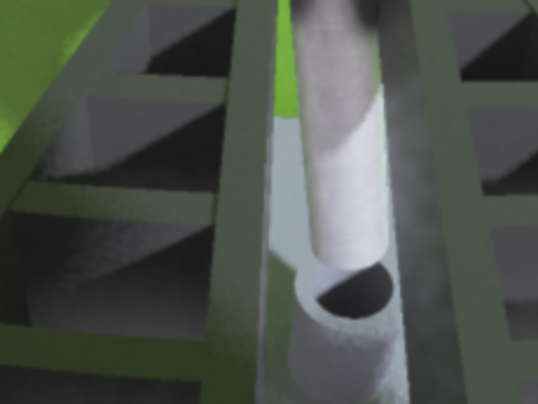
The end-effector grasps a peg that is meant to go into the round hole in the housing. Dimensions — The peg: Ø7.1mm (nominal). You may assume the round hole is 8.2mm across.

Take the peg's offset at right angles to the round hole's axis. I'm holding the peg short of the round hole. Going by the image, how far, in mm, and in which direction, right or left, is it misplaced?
0.8 mm, left

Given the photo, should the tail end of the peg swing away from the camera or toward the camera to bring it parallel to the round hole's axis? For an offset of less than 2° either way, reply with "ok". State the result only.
toward

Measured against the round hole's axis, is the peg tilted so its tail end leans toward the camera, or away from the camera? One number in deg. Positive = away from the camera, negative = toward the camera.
+8

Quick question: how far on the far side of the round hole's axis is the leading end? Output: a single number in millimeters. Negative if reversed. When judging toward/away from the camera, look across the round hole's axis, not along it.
-1.1

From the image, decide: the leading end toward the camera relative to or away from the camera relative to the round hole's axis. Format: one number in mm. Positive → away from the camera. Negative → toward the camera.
-1.1

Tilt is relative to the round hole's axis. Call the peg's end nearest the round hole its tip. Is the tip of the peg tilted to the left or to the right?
The tip is tilted to the right.

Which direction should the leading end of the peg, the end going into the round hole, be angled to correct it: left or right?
left

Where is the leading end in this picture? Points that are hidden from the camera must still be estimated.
[349, 247]

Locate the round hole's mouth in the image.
[352, 285]

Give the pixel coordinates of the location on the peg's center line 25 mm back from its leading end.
[336, 31]

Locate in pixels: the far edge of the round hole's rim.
[357, 252]

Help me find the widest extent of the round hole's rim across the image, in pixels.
83 px

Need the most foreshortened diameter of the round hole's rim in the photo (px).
66 px

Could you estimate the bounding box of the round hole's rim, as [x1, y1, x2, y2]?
[310, 252, 393, 319]

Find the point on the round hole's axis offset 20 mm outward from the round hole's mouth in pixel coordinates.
[371, 161]
